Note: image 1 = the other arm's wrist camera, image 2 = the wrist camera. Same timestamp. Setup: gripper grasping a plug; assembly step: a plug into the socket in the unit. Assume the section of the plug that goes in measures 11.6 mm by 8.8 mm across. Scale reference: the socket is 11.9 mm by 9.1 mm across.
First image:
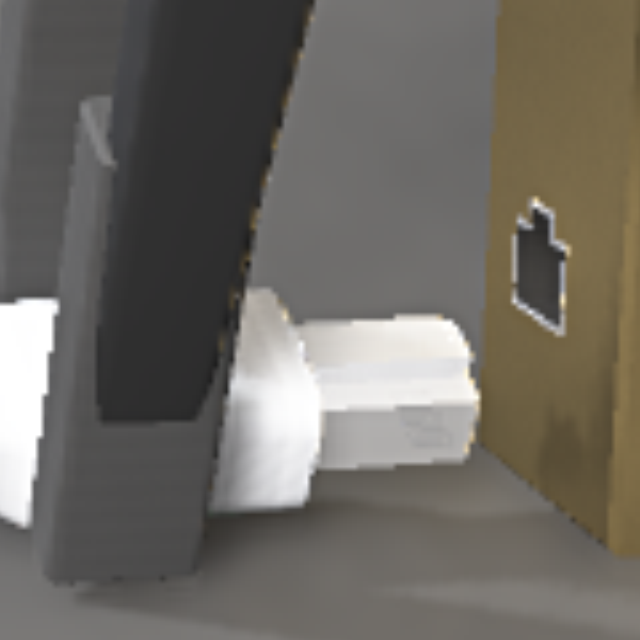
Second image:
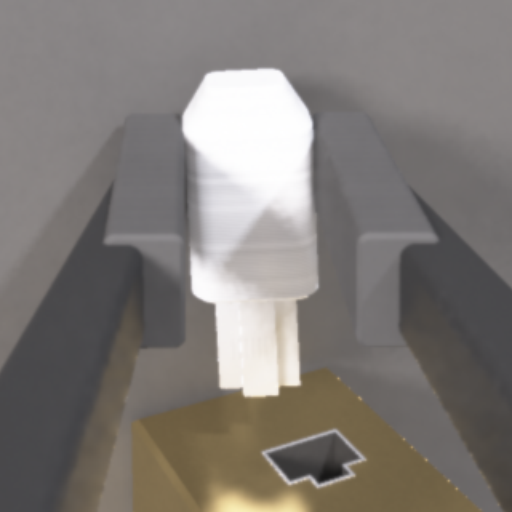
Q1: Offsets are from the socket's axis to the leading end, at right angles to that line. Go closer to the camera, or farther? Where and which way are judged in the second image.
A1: Closer.

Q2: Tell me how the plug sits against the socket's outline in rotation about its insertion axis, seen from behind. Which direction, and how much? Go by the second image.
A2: Clockwise, 25 degrees

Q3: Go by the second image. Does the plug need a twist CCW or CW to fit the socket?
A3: It needs a 25° twist CCW.

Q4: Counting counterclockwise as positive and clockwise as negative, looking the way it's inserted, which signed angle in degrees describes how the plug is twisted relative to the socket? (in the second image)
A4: -25°

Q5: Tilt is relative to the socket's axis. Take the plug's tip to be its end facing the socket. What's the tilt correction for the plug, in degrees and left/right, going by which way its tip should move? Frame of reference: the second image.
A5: 2° left

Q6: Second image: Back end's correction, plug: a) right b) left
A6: a

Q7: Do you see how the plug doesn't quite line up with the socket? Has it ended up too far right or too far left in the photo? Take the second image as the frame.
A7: It's ended up too far left.

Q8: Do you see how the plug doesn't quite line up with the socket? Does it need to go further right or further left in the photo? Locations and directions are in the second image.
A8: It needs to go further right.
